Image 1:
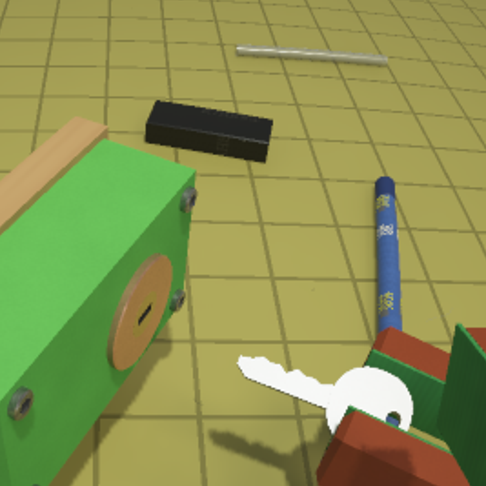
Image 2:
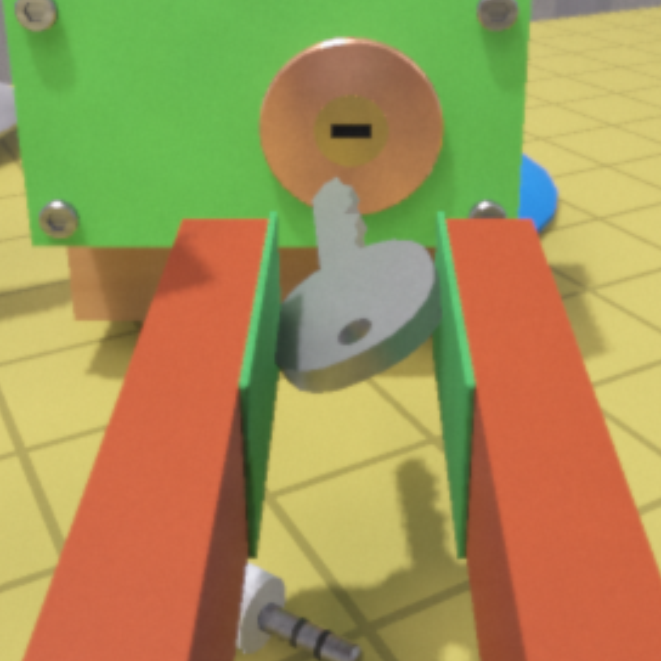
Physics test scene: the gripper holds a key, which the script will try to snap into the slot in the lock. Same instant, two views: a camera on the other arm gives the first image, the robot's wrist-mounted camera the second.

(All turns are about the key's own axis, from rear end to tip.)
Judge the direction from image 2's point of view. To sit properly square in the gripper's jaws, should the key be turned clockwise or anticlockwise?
Clockwise
